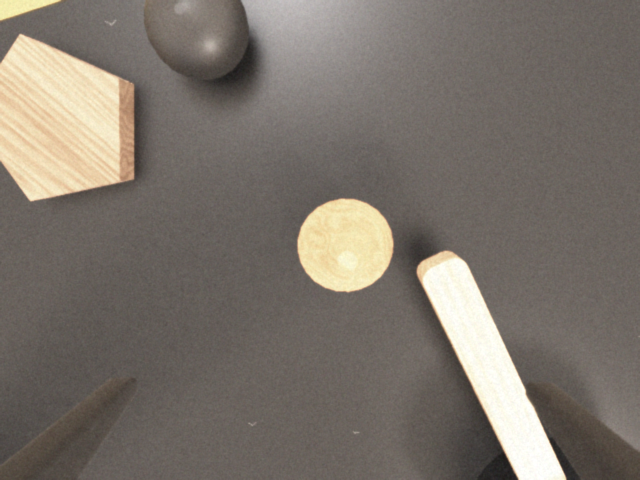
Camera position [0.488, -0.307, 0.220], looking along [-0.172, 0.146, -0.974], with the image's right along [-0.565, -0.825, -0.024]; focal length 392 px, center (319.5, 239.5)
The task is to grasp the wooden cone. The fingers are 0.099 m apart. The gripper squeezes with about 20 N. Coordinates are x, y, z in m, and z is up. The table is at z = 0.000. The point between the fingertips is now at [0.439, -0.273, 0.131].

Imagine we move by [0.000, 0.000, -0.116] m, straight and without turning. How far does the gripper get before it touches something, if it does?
About 0.091 m

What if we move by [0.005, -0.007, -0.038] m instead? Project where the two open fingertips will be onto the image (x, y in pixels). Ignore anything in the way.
[195, 300] and [483, 302]

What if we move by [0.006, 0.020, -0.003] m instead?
[71, 397] and [439, 401]

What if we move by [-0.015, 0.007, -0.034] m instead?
[194, 369] and [478, 372]

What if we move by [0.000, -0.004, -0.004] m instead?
[156, 368] and [532, 372]

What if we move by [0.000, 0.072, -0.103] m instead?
[127, 339] and [310, 341]
